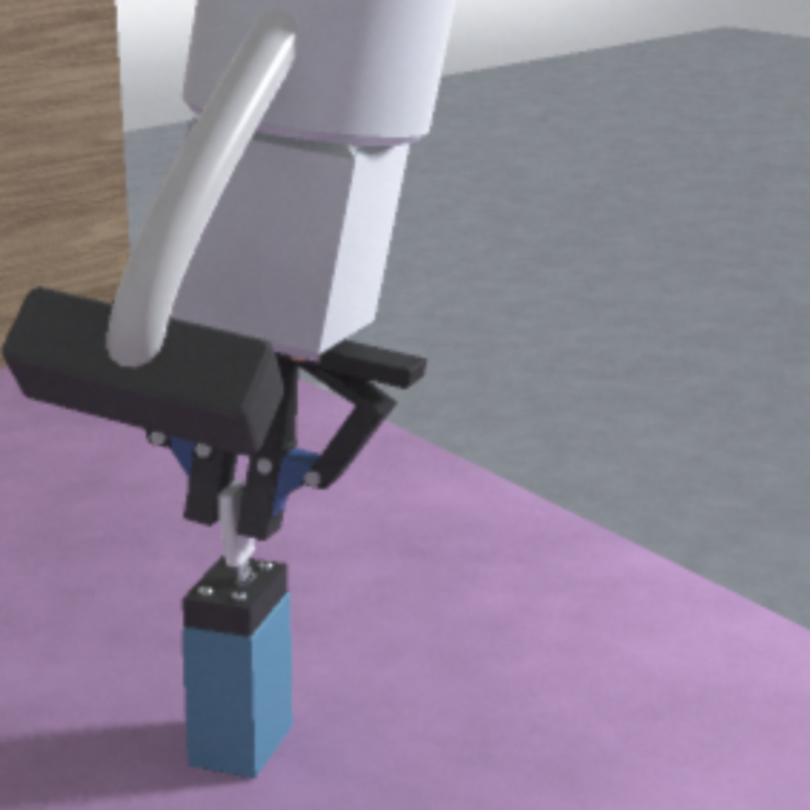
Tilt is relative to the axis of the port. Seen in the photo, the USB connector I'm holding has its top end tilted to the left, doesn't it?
Yes
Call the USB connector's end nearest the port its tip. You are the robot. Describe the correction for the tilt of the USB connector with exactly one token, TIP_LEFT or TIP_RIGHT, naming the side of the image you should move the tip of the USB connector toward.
TIP_LEFT
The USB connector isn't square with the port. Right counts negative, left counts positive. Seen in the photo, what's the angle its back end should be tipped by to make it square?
-6°
